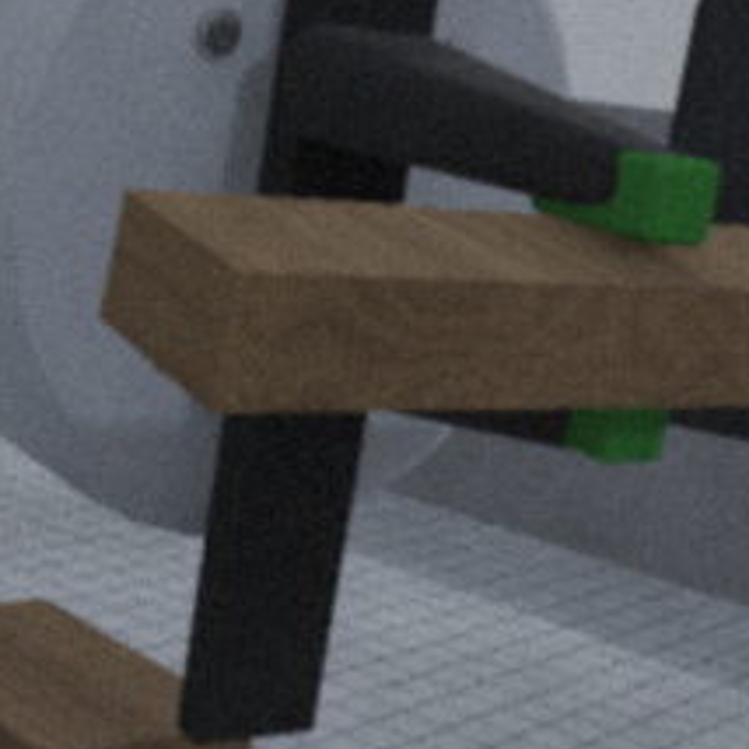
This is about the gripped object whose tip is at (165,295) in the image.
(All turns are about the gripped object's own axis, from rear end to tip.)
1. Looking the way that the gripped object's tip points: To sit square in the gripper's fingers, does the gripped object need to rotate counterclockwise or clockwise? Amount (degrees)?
8° clockwise
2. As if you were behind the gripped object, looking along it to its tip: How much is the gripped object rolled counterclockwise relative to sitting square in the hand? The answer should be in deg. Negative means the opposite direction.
8
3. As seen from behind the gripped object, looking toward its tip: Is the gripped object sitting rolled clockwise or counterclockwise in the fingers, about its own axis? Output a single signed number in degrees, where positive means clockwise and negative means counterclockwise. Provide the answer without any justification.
-8
